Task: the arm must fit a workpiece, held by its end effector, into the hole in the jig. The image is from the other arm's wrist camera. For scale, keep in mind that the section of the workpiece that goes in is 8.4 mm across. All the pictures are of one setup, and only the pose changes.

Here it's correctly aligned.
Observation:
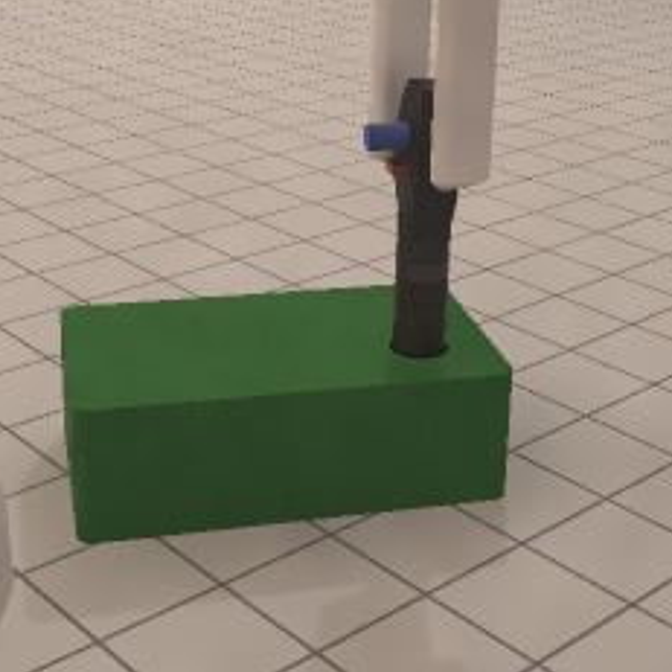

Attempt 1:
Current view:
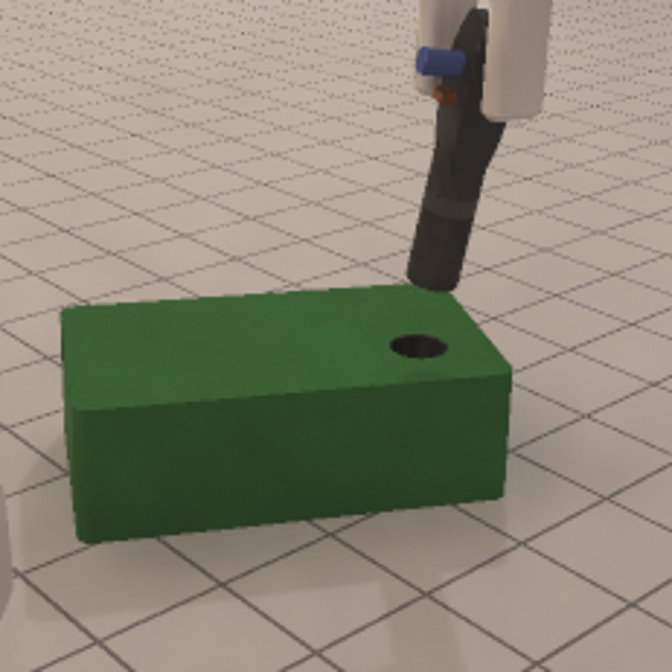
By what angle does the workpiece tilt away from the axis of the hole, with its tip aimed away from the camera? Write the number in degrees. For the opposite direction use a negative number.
2
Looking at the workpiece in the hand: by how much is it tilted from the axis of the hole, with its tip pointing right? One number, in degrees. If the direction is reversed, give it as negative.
-10
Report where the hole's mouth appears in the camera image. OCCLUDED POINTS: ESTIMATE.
(418, 346)

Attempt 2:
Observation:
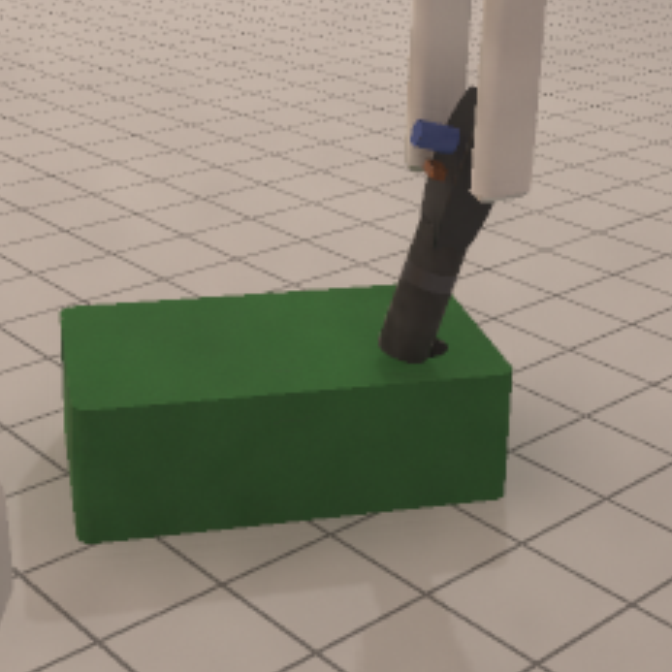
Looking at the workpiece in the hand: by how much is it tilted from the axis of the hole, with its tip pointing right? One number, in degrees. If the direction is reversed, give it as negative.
-16
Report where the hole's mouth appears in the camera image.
(418, 346)

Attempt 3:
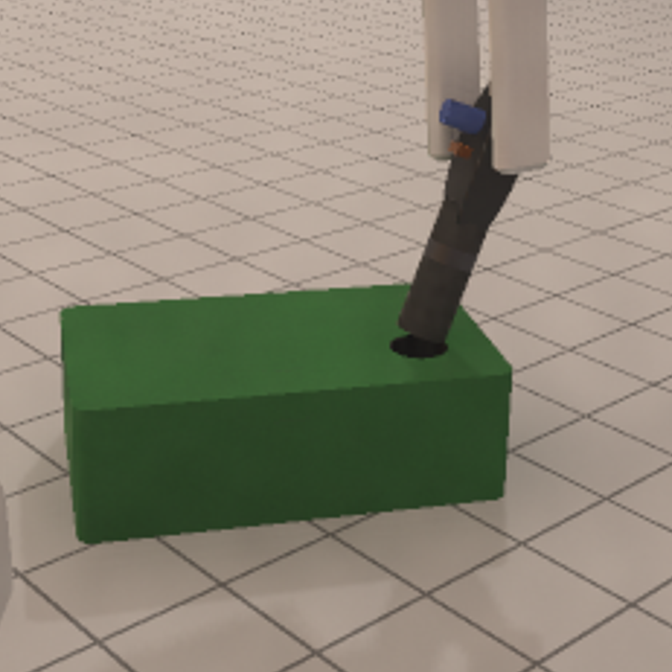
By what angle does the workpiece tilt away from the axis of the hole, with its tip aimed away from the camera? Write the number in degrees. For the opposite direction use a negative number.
-12
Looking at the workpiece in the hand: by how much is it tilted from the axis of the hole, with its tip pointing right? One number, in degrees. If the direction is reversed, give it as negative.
-18
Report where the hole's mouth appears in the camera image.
(418, 346)

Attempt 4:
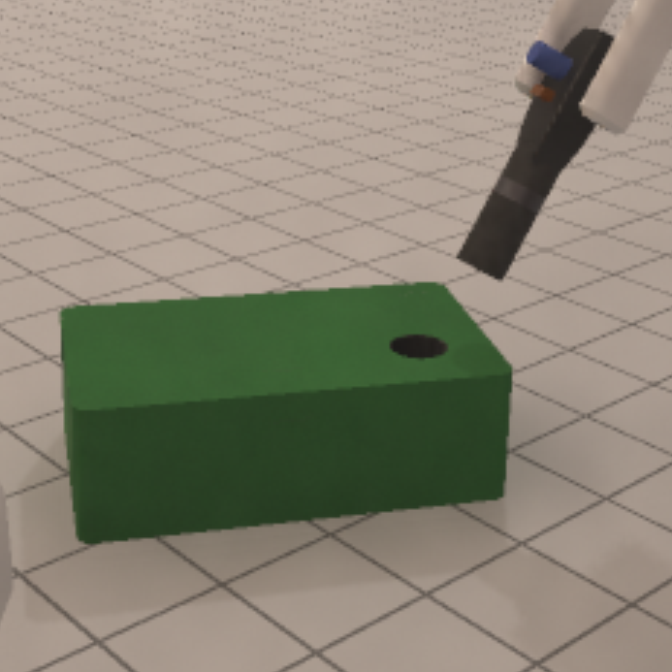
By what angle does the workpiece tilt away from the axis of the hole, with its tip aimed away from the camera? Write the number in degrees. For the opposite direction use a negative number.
-19
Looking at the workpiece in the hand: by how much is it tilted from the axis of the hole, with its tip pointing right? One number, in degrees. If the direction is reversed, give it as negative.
-25
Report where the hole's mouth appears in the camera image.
(418, 346)

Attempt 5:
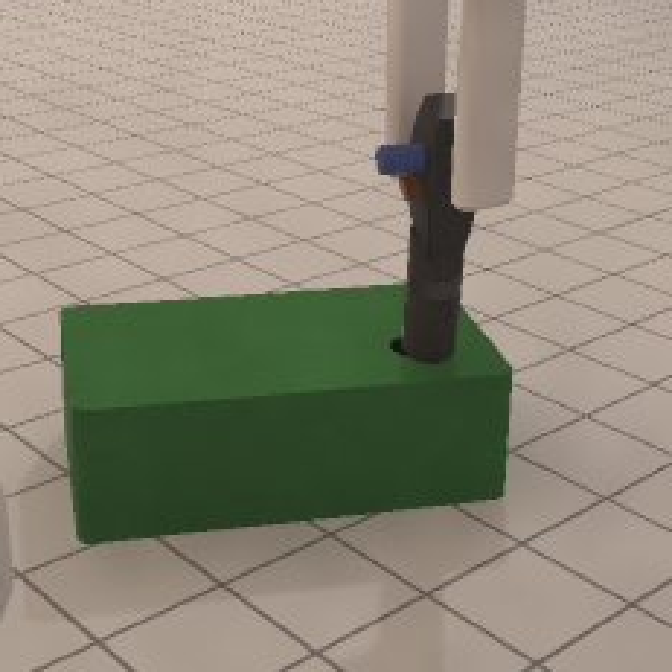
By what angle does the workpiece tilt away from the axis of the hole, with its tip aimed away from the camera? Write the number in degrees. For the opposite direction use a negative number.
14
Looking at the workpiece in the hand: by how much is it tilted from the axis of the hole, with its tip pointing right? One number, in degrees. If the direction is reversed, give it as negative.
-1
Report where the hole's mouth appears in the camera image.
(418, 346)

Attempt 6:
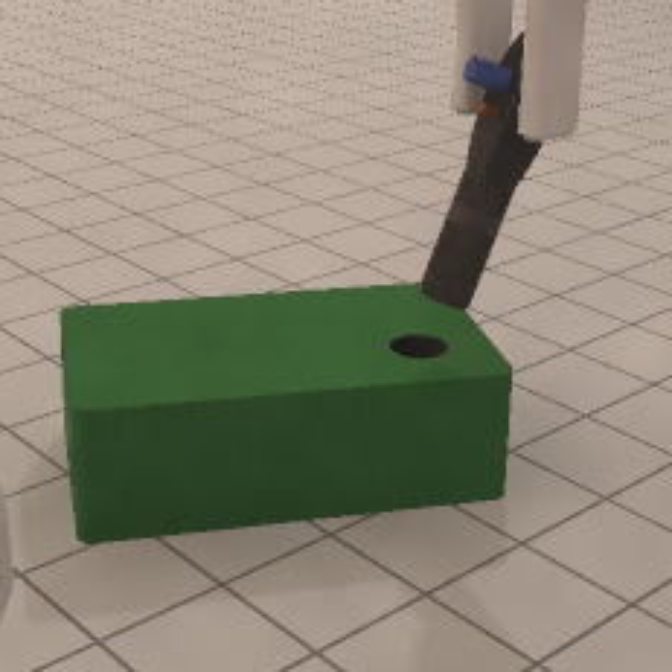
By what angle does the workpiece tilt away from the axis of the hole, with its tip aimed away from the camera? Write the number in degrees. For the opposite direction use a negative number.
-12
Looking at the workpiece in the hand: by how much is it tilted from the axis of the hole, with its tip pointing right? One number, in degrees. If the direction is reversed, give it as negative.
-18
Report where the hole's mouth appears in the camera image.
(418, 346)

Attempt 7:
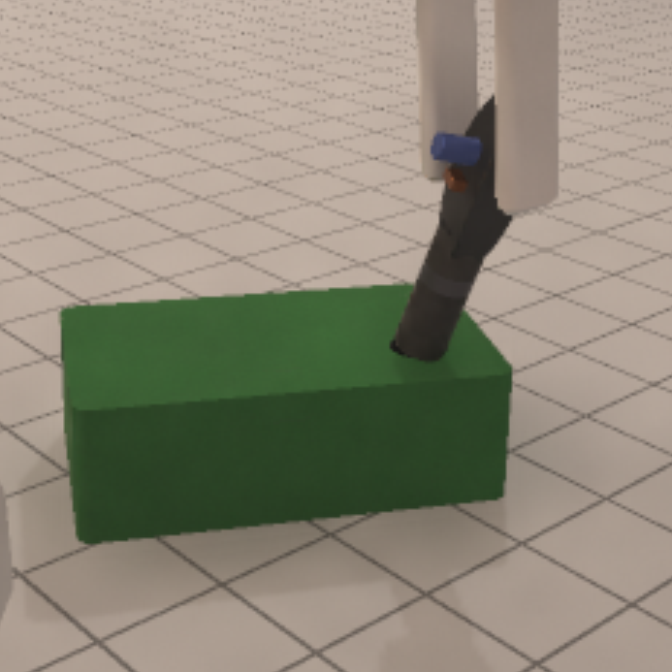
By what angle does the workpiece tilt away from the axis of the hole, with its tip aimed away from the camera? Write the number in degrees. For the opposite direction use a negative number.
9
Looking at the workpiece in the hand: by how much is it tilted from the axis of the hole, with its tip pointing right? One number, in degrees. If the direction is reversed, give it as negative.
-17
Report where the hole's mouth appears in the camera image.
(418, 346)
